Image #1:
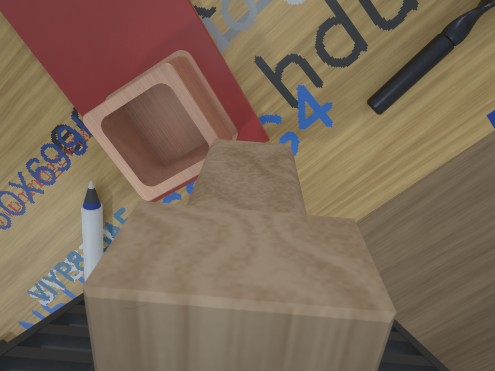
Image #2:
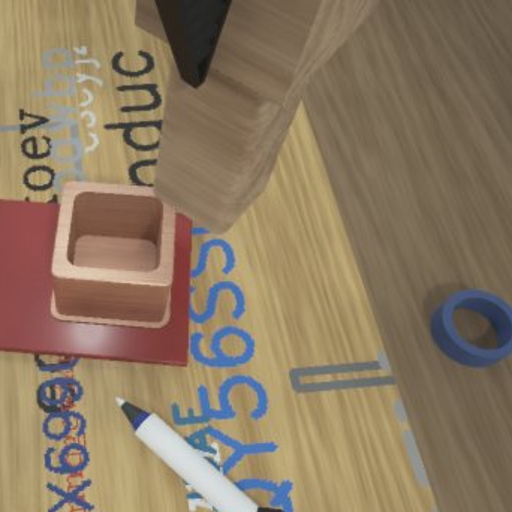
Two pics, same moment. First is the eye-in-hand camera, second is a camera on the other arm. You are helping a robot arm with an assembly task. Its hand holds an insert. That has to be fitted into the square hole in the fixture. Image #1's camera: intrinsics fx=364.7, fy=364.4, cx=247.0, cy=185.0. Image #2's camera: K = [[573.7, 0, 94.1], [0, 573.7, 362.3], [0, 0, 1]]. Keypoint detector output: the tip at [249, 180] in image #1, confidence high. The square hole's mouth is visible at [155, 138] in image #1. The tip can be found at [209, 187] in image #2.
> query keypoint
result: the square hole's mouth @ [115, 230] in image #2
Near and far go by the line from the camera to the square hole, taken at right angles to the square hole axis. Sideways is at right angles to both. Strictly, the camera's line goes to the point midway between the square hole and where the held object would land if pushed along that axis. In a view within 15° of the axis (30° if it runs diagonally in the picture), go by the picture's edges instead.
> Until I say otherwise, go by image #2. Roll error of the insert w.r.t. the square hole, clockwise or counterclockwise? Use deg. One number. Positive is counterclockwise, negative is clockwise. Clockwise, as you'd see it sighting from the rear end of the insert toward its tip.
-35

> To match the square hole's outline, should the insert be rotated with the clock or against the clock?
against

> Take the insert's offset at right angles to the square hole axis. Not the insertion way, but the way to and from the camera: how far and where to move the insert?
24.5 mm closer to the camera

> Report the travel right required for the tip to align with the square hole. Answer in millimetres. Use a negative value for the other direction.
-29.8

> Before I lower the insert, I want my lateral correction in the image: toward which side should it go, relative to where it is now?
The left.
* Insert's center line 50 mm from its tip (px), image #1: [242, 257]
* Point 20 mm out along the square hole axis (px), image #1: [139, 156]
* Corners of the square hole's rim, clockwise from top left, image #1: [95, 122], [165, 78], [214, 153], [147, 190]
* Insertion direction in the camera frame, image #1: [0.04, -0.42, 0.91]
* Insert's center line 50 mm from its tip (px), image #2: [242, 64]
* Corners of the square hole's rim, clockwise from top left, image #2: [75, 190], [164, 197], [159, 273], [64, 265]
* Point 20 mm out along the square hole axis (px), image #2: [118, 191]
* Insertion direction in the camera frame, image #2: [0.00, 0.40, 0.92]
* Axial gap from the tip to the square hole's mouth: 0.2 mm
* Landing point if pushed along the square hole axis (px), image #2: [209, 187]
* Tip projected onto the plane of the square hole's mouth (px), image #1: [249, 180]

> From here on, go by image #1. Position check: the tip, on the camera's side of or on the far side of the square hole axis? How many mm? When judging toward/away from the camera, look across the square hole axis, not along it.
Far side, 1.2 mm

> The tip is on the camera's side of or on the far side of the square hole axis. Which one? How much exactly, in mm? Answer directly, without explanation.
Far side, 1.2 mm

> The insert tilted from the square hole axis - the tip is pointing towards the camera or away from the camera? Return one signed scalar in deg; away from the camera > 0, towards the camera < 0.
0
